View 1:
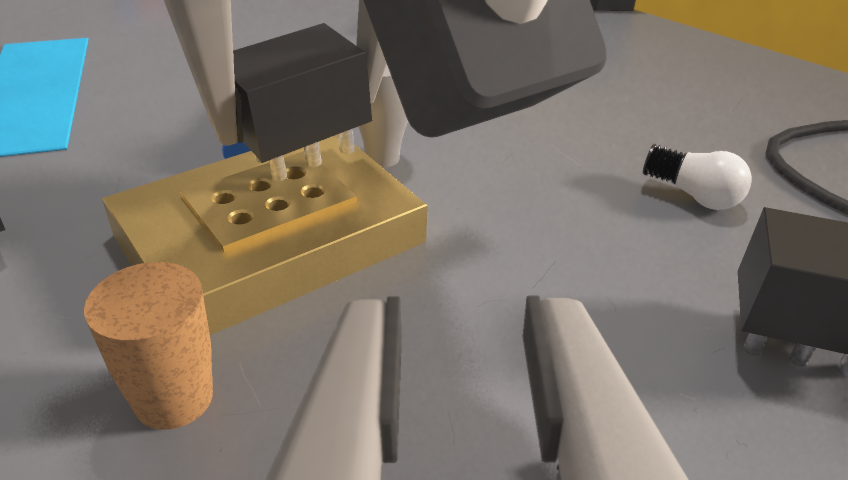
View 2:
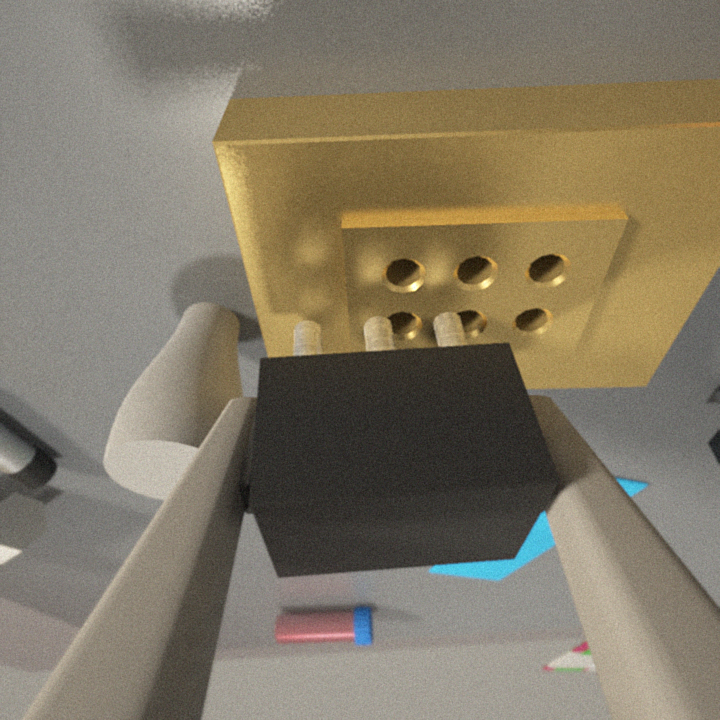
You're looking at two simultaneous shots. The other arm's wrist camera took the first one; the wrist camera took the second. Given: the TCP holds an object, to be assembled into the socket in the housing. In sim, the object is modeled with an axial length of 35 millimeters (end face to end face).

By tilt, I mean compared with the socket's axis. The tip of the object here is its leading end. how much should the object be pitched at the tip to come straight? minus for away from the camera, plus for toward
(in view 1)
+2°
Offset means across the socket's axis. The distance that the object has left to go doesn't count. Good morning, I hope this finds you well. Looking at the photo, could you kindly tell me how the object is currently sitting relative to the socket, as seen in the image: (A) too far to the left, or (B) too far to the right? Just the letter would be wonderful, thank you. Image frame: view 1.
B
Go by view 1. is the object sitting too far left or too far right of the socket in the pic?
too far right
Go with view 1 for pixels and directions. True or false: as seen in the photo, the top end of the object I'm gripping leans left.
True
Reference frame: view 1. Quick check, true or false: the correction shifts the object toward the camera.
True
